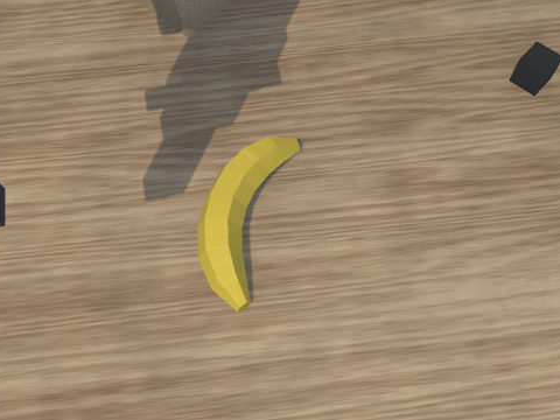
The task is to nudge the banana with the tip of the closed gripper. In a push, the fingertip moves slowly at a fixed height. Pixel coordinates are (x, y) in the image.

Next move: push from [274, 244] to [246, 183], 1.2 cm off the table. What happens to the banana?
It slides, and turns counterclockwise by about 10° (seen from above).
